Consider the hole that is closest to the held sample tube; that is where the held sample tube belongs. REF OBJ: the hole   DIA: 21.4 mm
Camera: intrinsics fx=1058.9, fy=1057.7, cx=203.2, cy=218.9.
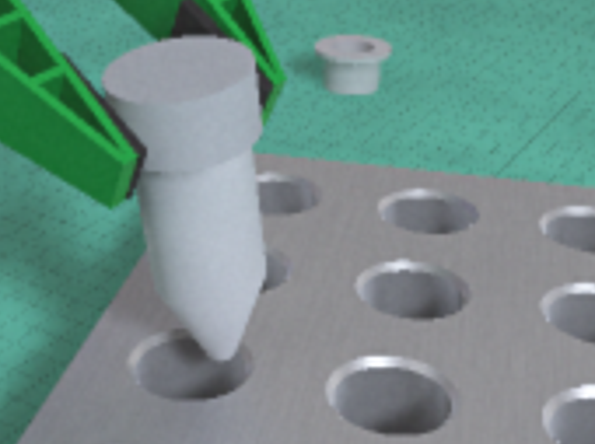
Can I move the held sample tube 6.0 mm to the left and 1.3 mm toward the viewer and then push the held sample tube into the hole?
Not yet. Swing the held sample tube's upper end 7° to the right and 5° away from the viewer, pivoting on its bottom. Then make that move, and guide it straight in.
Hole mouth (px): (190,362)
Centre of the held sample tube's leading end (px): (221,352)
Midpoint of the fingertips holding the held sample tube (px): (200,143)
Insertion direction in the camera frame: [0.01, 0.89, 0.46]
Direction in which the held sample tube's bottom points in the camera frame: [0.13, 0.83, 0.54]
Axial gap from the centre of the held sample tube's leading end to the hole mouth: 1.5 mm
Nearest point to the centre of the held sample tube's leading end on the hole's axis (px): (190,356)
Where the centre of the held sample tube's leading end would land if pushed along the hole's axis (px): (221,358)
